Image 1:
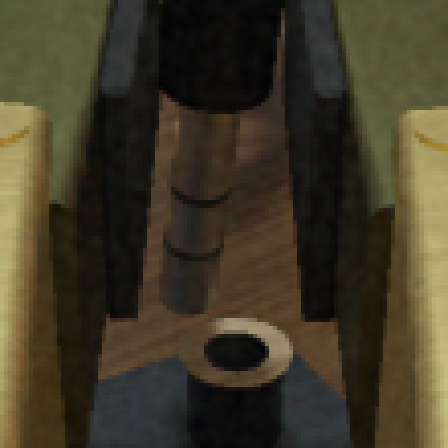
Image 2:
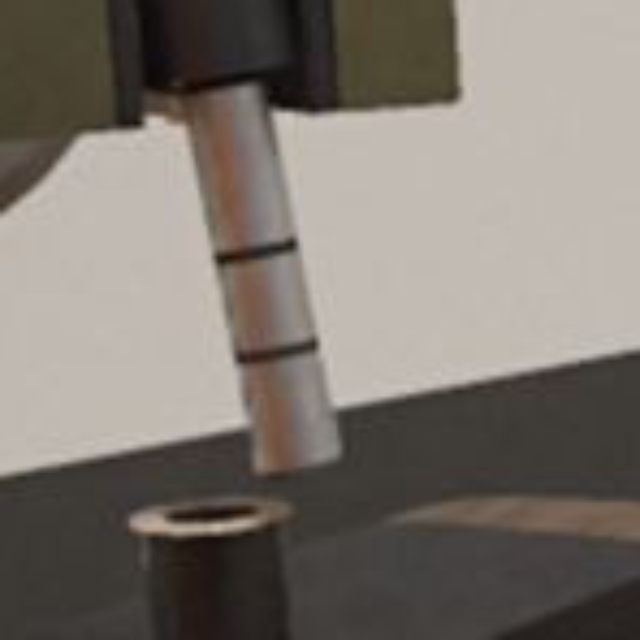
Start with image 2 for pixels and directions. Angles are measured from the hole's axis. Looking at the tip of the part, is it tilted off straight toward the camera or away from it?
Toward

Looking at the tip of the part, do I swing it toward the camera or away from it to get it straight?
Away

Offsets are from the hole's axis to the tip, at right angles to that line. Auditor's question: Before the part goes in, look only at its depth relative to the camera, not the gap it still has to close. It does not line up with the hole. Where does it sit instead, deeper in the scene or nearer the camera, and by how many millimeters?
Nearer the camera, 3 mm

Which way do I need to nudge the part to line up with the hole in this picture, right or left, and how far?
Left, 7 mm

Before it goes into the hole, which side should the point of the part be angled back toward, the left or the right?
It should be angled back toward the left.
